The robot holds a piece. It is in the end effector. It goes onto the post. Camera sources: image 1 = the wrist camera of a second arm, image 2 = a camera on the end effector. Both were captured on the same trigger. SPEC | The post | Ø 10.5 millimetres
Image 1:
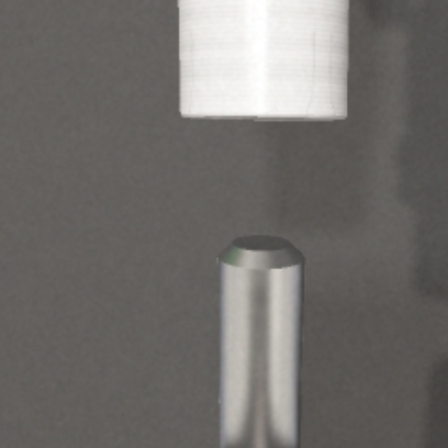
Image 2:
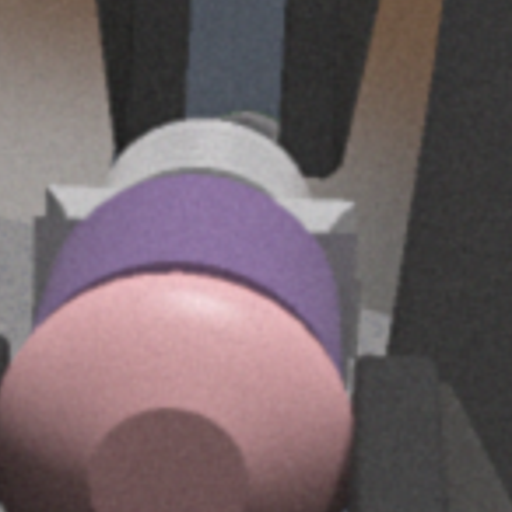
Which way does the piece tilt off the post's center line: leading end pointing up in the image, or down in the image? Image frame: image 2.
up
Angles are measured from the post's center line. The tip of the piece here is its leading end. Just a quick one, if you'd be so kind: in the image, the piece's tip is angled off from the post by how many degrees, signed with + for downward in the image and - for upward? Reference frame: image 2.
-12°
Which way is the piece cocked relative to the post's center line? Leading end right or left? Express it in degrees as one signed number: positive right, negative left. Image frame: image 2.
0
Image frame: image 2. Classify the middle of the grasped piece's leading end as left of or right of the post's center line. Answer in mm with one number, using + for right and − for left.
-0.2
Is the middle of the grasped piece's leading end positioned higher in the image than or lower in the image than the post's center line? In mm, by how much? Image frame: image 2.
lower, 1.8 mm
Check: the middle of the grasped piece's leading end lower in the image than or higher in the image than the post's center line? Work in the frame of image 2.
lower
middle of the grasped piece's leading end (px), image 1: [263, 118]
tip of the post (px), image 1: [261, 243]
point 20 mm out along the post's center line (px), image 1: [263, 68]
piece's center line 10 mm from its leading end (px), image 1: [263, 26]
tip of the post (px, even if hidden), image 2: [214, 197]
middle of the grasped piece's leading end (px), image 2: [205, 225]
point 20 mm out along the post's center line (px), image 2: [204, 208]
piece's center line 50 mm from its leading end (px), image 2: [178, 413]
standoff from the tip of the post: 14.2 mm
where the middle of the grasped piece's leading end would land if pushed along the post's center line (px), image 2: [212, 216]
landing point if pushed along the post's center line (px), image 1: [262, 239]
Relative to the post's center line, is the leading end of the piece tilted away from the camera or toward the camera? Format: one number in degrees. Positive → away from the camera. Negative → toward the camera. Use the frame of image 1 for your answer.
-12
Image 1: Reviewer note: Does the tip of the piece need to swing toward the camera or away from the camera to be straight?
The tip needs to swing 12° away from the camera.
